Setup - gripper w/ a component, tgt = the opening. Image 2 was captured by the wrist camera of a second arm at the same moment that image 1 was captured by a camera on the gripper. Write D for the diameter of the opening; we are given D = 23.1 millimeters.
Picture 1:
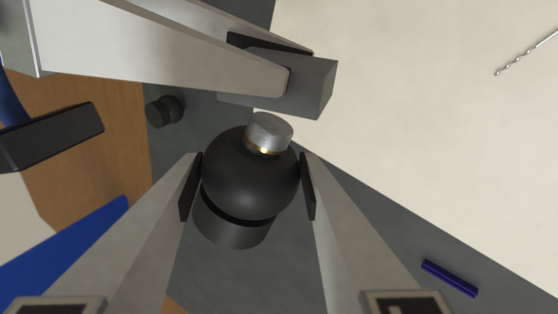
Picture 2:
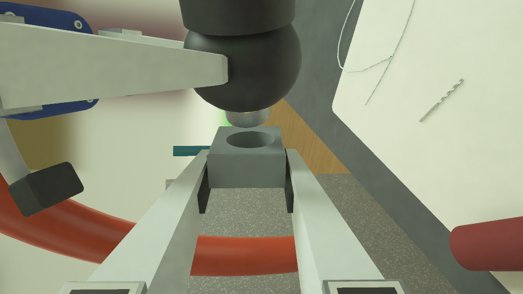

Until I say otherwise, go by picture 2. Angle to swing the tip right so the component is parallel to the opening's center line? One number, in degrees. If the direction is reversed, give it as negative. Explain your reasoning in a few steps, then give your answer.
Tip at (247, 115)
30 mm back along its center line: (242, 52)
If it were straight, that would be at (246, 47)
The difference has a component of 3.9 px left
At about 2.43 px/mm, that's 3.9 / 2.43 = 1.6 mm
Its rear end leans asin(1.6 / 30) = 3° that way, so its tip points right
=> -3

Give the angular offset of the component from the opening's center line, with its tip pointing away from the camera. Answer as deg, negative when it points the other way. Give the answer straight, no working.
17

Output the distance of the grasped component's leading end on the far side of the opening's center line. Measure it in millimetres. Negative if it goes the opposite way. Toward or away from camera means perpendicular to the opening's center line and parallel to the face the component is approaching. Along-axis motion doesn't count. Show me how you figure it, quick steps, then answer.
Picture 2: tip at (247, 115), opening at (250, 139)
Picture 1: tip at (273, 123), opening at (276, 97)
Let g be the gap along the axis, d the offset away from picture 2's camera, and s the offset to the right in picture 2
s ≈ -0.9 mm
In picture 2 it looks 10.7 mm out along the axis: 0.94 g + 0.34 d = 10.7
In picture 1 it looks -0.4 mm across the axis (right is positive): 0.95 d + 0.31 s = -0.4
Solving: g = 11.4 mm, d = -0.1 mm
=> -0.1
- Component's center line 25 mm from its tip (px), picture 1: (253, 167)
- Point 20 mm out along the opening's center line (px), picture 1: (272, 140)
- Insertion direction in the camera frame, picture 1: [0.10, -0.88, -0.47]
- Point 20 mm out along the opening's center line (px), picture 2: (249, 97)
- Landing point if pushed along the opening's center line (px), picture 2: (248, 139)
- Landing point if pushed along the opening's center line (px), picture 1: (275, 97)

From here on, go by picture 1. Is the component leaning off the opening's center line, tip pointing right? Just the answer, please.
Yes

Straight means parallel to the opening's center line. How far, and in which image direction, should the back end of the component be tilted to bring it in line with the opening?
17° to the right
